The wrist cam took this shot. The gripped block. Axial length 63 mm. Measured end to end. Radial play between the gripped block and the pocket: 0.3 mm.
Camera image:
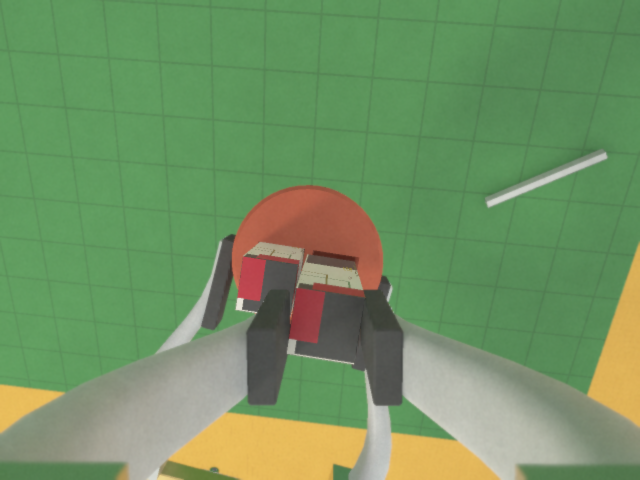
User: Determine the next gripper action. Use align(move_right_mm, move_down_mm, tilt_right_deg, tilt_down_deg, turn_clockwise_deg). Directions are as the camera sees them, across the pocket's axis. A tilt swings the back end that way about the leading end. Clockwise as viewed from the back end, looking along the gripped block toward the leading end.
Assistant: align(2.1, 0.2, 0, 0, 0)
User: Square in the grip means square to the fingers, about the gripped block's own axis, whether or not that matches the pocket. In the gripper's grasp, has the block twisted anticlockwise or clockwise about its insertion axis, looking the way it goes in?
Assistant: Clockwise
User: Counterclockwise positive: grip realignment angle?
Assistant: +9°
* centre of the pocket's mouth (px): (332, 276)
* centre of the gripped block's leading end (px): (327, 281)
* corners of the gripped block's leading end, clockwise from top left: (307, 254), (354, 261), (346, 307), (300, 300)
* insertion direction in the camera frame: [0.02, -0.11, 0.99]
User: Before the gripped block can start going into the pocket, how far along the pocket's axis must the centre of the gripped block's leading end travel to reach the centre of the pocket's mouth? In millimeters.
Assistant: Hard to tell when looking along the axis: about 0 to 19 mm. A look from the side would settle it.
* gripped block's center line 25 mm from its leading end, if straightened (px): (327, 294)
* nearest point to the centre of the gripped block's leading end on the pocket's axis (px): (332, 281)
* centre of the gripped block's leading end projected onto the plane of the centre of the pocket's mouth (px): (327, 276)
